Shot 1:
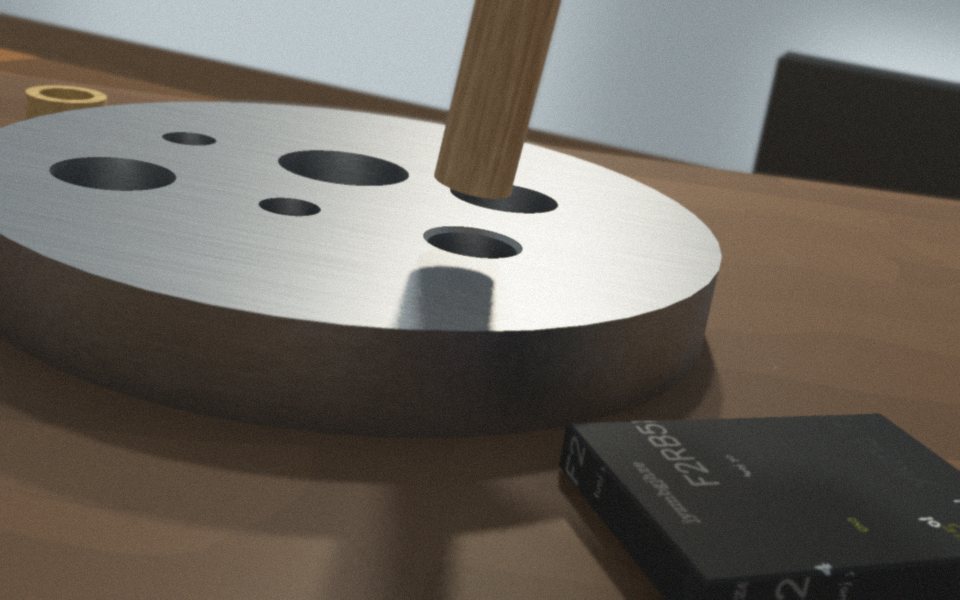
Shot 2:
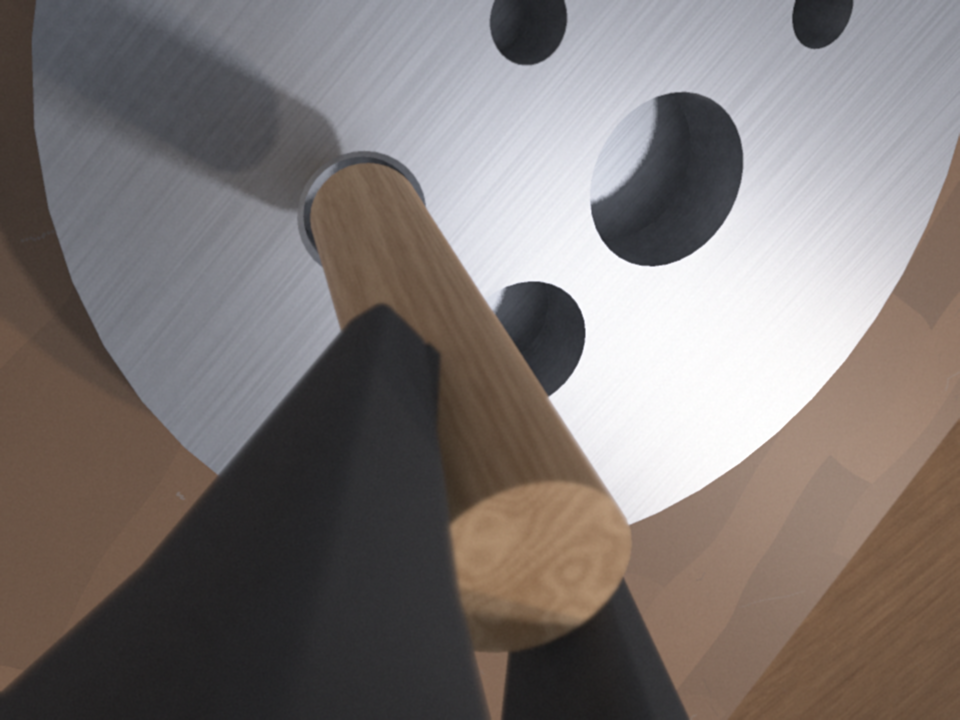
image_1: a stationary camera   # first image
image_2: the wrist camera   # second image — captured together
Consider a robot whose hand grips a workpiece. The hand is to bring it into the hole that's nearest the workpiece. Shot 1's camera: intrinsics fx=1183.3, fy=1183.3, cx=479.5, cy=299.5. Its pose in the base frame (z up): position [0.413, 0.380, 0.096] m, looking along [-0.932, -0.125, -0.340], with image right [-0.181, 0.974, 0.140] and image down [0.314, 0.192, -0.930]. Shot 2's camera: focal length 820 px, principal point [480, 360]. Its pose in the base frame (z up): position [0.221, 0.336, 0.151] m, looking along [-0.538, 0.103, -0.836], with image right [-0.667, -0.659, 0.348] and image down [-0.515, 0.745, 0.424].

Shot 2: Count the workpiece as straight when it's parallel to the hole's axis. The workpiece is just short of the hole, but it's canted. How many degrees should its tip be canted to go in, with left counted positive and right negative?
+5°

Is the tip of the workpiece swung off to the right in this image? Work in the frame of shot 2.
Yes.

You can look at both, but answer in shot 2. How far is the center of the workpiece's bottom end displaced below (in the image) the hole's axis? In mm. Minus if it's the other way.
-4.1

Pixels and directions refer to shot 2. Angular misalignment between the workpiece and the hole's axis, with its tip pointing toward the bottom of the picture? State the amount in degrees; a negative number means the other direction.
-4

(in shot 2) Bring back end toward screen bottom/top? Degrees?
Toward screen top, 4°

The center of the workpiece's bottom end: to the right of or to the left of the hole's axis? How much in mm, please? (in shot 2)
Left, 2.4 mm

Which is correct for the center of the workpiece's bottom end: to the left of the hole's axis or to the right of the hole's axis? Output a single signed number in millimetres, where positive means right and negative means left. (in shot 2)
-2.4
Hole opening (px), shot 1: [473, 241]
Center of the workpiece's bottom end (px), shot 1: [472, 184]
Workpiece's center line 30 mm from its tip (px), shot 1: [507, 42]
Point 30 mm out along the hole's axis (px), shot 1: [493, 103]
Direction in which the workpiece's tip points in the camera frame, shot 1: [-0.24, 0.90, 0.36]
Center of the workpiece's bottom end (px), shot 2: [366, 217]
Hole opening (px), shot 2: [363, 217]
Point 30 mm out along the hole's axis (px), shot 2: [414, 278]
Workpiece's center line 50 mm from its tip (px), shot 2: [447, 394]
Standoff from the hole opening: 13.7 mm
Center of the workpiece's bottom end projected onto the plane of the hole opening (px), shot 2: [347, 194]
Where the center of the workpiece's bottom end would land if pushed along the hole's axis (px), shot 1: [463, 246]
